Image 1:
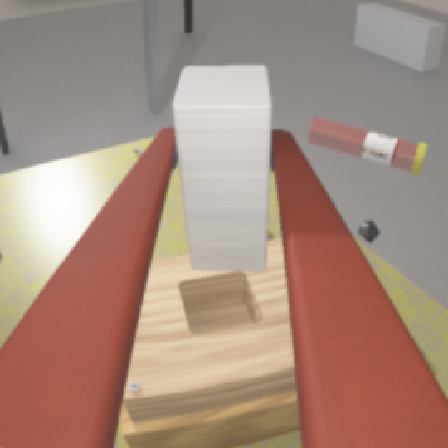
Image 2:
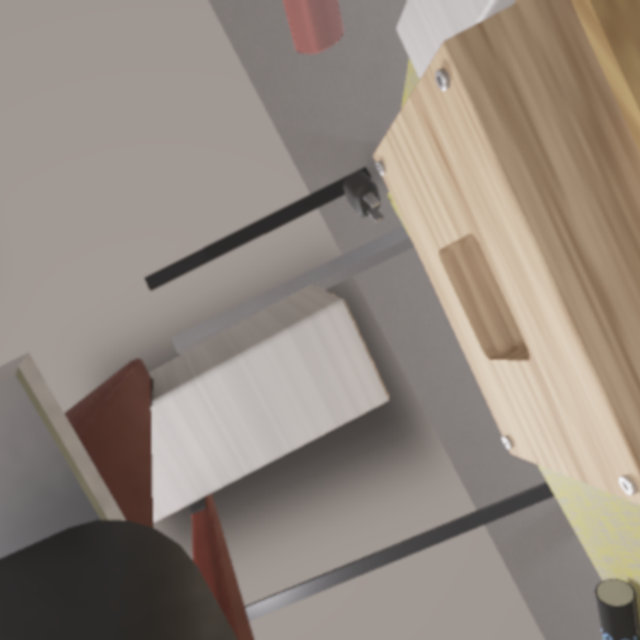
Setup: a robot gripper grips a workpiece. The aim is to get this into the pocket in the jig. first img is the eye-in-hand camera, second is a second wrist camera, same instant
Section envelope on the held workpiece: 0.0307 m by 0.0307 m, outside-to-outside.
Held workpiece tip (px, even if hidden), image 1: [229, 245]
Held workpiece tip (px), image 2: [350, 338]
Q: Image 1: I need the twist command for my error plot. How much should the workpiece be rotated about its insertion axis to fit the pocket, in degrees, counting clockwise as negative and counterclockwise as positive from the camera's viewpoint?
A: 16°
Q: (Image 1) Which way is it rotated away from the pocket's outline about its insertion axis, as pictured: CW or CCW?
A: CW
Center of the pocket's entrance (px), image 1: [219, 301]
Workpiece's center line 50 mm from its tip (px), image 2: [189, 424]
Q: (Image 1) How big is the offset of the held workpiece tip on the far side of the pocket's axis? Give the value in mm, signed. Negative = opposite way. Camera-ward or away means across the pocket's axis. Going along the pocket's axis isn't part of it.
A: 3.9
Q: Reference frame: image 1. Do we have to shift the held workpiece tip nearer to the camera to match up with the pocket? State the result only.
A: Yes
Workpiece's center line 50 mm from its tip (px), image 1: [225, 150]
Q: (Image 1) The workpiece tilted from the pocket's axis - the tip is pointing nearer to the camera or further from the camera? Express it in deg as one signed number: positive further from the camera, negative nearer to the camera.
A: 4
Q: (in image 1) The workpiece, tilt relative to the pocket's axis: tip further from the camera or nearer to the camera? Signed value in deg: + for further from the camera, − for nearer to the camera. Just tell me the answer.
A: 4
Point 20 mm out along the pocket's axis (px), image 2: [408, 334]
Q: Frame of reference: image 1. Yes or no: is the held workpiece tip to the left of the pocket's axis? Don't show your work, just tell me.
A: No
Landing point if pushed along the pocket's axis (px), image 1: [228, 295]
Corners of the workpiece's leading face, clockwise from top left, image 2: [313, 284], [344, 300], [390, 398], [354, 370]
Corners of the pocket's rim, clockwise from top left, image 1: [177, 281], [243, 269], [265, 320], [190, 335]
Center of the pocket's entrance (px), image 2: [480, 301]
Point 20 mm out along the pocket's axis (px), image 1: [218, 273]
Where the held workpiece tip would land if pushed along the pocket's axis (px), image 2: [468, 283]
